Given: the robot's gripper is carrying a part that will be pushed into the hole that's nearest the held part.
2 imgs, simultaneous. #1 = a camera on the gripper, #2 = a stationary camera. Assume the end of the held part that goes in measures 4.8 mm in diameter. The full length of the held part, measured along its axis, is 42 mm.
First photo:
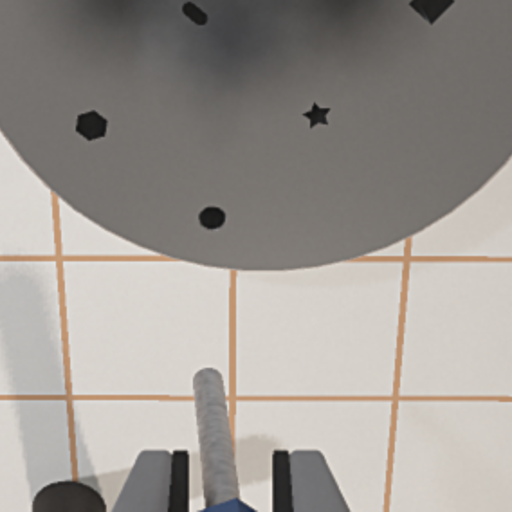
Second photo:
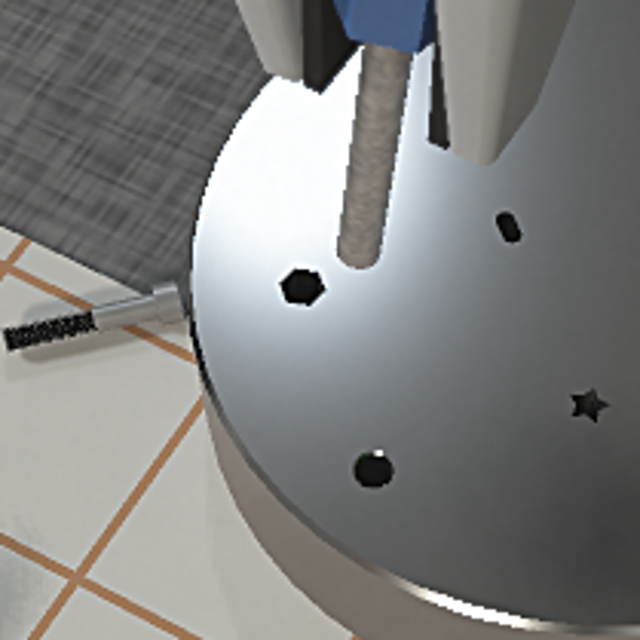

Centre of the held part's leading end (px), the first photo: [207, 380]
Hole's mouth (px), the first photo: [212, 218]
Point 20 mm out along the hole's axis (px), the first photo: [210, 275]
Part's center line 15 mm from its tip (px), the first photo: [215, 442]
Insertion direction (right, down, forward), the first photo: [0.00, -0.39, 0.92]
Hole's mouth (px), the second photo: [373, 469]
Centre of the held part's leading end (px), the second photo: [358, 251]
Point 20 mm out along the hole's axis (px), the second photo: [370, 383]
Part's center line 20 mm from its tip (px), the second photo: [378, 114]
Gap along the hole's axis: 4.70 cm
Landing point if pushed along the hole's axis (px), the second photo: [368, 478]
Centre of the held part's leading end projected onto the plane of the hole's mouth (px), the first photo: [212, 225]
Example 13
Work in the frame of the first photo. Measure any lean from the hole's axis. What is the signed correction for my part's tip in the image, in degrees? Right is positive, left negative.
5°
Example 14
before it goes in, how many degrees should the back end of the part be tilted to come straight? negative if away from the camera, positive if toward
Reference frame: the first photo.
-5°
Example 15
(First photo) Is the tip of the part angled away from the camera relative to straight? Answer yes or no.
yes
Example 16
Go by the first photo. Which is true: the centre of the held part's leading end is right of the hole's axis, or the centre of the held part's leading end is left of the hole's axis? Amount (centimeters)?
0.01 cm right
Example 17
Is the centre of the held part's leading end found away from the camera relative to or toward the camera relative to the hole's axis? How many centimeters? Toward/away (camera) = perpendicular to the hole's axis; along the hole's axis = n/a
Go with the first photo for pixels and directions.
0.15 cm away
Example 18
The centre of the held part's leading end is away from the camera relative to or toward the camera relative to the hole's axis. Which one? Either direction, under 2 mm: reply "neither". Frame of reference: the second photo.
neither
